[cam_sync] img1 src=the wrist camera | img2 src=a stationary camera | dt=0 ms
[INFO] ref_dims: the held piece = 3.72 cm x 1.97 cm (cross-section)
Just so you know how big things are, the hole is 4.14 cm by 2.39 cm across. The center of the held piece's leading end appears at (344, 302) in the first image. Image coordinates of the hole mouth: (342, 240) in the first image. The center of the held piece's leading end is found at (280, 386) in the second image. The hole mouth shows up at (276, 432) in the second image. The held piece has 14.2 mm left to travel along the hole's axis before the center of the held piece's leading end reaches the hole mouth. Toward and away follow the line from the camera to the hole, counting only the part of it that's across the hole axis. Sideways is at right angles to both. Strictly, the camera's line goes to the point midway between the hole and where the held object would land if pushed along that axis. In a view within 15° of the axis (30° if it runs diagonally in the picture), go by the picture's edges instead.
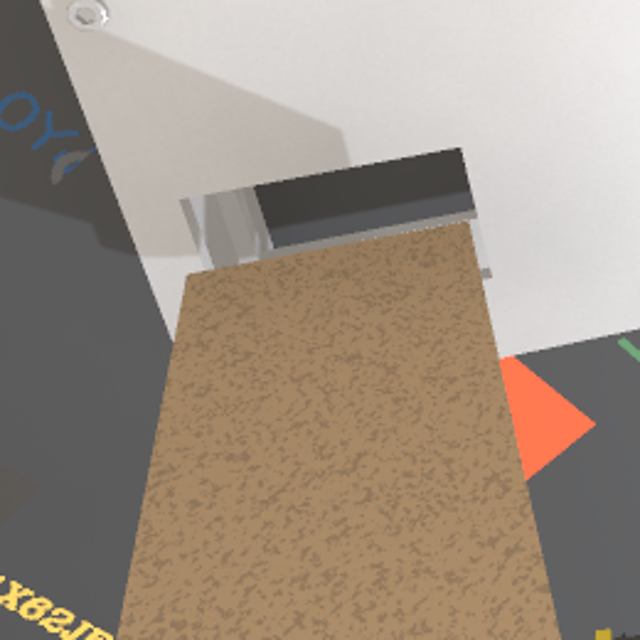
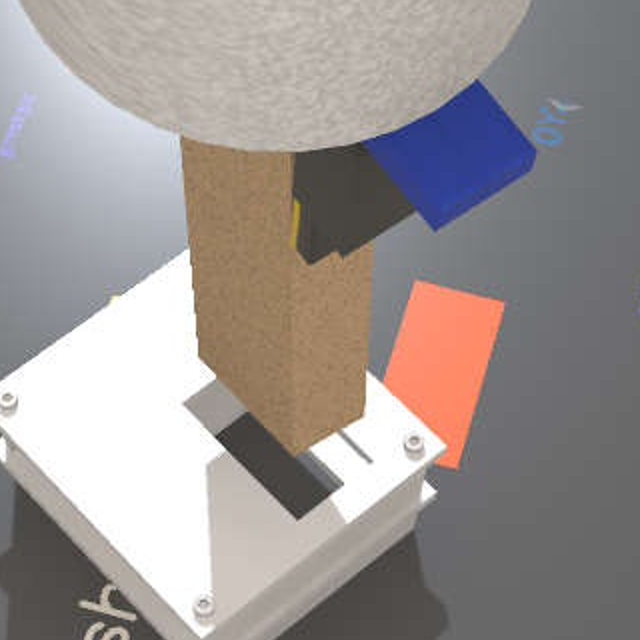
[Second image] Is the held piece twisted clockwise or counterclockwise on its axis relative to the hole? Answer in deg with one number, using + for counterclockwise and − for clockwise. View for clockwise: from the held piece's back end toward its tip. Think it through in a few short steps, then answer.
Across its tip, its midline runs from (244, 406) to (315, 367)
Matched to the hole, that would run from (247, 408) to (312, 364)
So it's rolled about 6° clockwise
So: -6
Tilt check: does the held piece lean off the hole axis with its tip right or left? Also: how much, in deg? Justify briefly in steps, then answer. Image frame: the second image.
Tip at (280, 386)
50 mm back along its center line: (276, 207)
If it were straight, that would be at (285, 240)
The difference has a component of 9.4 px left
At about 5.08 px/mm, that's 9.4 / 5.08 = 1.9 mm
Its back end leans asin(1.9 / 50) = 2° that way, so its tip points right
So: 2 deg right
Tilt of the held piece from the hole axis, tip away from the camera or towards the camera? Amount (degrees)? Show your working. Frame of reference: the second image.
Tip at (280, 386)
50 mm back along its center line: (276, 207)
If it were straight, that would be at (285, 240)
The difference has a component of 35.2 px away from the camera
At about 4.15 px/mm, that's 35.2 / 4.15 = 8.5 mm
Its back end leans asin(8.5 / 50) = 10° that way, so its tip points towards the camera
So: 10 deg towards
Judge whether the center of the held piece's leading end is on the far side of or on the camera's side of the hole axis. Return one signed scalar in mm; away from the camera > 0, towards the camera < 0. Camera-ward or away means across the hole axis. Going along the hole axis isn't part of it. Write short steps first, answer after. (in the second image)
The second image: tip at (280, 386), hole at (276, 432)
The first image: tip at (344, 302), hole at (342, 240)
Let g be the gap along the axis, d the offset away from the second image's camera, and s the offset to the right in the second image
s ≈ 0.5 mm
In the second image it looks 10.2 mm out along the axis: 0.53 g + 0.85 d = 10.2
In the first image it looks 2.9 mm across the axis (right is positive): 0.97 d - 0.24 s = 2.9
Solving: g = 14.3 mm, d = 3.1 mm
So: 3.1
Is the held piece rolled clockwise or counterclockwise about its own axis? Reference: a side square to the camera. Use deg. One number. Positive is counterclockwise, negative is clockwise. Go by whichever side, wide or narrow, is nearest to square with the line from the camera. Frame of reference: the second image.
35
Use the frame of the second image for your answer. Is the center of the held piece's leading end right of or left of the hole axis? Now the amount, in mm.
0.5 mm right
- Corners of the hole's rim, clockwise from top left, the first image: (178, 199), (460, 147), (492, 277), (226, 331)
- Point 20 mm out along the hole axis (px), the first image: (318, 315)
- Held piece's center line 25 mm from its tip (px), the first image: (347, 424)
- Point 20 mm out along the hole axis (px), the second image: (278, 383)
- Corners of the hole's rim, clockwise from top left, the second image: (180, 403), (257, 347), (374, 461), (297, 521)
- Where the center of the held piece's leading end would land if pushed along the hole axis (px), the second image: (279, 421)
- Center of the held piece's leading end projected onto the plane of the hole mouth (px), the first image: (359, 251)
